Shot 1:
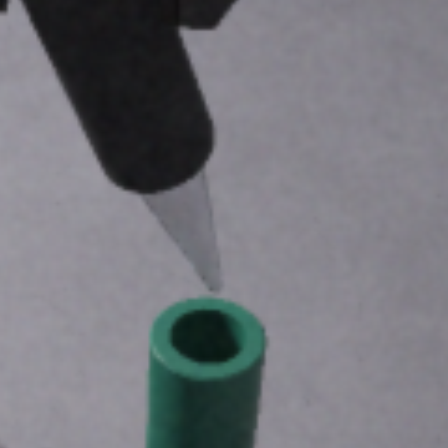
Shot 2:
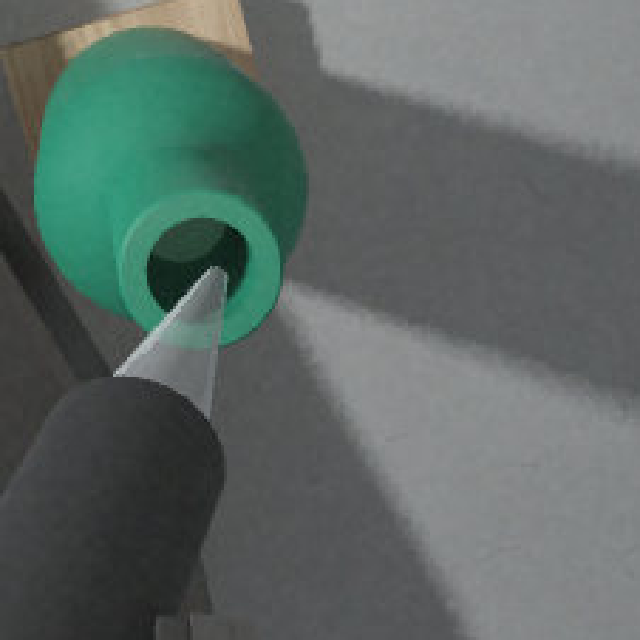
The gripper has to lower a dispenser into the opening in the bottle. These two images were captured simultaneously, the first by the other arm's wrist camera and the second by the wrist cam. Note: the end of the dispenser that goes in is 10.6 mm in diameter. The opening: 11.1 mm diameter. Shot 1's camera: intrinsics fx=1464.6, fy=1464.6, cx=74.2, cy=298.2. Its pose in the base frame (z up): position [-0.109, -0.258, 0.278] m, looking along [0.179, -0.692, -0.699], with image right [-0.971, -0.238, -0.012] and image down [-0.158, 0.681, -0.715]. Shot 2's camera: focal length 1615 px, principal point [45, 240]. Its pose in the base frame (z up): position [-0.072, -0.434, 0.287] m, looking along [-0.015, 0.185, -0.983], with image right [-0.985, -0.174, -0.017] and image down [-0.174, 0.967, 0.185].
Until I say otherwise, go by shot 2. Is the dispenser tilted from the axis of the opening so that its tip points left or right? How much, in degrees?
15.7° right

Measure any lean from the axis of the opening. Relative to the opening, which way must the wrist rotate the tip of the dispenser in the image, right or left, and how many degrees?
Left, 15.7 degrees

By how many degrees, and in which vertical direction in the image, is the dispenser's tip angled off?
13.6° up

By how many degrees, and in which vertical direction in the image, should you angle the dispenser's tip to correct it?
13.6° down

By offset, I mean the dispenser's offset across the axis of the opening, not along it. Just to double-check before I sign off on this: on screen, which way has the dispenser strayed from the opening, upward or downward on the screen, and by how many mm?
Upward, 1.2 mm

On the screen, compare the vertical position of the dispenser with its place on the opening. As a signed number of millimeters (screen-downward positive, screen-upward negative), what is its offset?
-1.2 mm
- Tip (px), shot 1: [216, 287]
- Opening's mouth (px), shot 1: [208, 336]
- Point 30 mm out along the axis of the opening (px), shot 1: [220, 173]
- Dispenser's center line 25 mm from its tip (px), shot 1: [173, 184]
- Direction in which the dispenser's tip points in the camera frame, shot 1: [0.30, 0.51, 0.80]
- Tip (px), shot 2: [216, 276]
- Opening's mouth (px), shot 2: [201, 271]
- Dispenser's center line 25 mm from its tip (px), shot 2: [156, 406]
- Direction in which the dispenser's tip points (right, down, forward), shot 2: [0.29, -0.40, 0.87]
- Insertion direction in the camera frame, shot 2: [0.02, -0.18, 0.98]
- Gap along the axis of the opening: 8.5 mm
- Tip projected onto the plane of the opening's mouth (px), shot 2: [209, 259]
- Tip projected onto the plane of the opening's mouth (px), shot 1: [213, 330]

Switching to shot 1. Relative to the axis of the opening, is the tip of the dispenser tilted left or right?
Right

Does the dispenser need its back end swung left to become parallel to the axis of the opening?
No
